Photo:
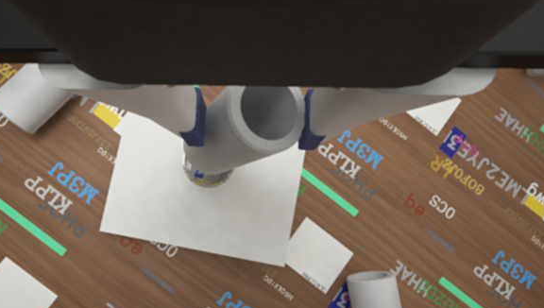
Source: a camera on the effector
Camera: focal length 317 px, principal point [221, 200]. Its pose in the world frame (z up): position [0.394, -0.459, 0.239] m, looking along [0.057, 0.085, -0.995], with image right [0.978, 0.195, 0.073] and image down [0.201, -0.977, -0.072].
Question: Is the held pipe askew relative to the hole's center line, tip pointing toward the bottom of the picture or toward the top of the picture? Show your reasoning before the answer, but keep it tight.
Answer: Tip at [211, 145]
50 mm back along its center line: [248, 121]
If it were straight, that would be at [216, 115]
The difference has a component of 4.1 px toward the bottom of the picture
At about 2.41 px/mm, that's 4.1 / 2.41 = 1.7 mm
Its top leans asin(1.7 / 50) = 2° that way, so its tip points toward the top of the picture
Answer: Up
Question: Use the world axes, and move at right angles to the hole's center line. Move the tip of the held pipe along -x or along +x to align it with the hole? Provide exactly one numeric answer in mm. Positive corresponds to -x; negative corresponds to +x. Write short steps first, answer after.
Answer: Move right ≈ 0.1 mm, along [0.98, 0.20, 0.00]
Move toward the bottom of the picture ≈ -0.5 mm, along [0.20, -0.98, 0.00]
x: 0.1 × 0.98 + -0.5 × 0.2 = 0.0 mm
Answer: 0.0
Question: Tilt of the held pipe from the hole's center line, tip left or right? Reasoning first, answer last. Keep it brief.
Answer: Tip at [211, 145]
50 mm back along its center line: [248, 121]
If it were straight, that would be at [216, 115]
The difference has a component of 33.0 px right
At about 2.45 px/mm, that's 33.0 / 2.45 = 13.5 mm
Its top leans asin(13.5 / 50) = 16° that way, so its tip points left
Answer: Left
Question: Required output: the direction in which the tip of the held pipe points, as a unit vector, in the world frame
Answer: [-0.27, -0.02, -0.96]
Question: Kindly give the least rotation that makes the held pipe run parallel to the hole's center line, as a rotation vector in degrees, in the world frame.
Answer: [1, -16, 0]
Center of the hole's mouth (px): [208, 160]
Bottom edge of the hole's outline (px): [208, 184]
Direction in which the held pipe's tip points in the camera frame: [-0.34, 0.03, 0.94]
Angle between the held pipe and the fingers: 25°
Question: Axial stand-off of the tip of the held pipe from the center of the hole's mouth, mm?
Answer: Unclear when looking along the axis: probably 33 to 56 mm. A look from the side would help.
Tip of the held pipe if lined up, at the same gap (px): [211, 144]
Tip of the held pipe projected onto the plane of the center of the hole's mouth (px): [208, 161]
